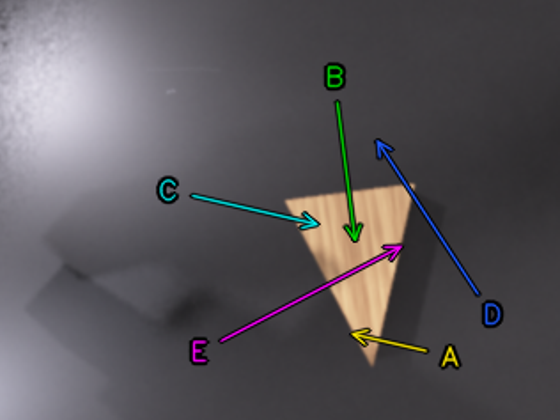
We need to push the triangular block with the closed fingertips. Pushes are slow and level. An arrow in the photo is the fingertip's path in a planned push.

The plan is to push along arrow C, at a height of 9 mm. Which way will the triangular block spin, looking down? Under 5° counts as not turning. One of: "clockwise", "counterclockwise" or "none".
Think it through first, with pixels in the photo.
The push goes from (192, 195) to (316, 224).
In the photo, it goes mostly right.
The center of mass is at (358, 251).
The push's line passes above the center of mass.
Pushing right, above the center of mass, turns it clockwise.
Answer: clockwise
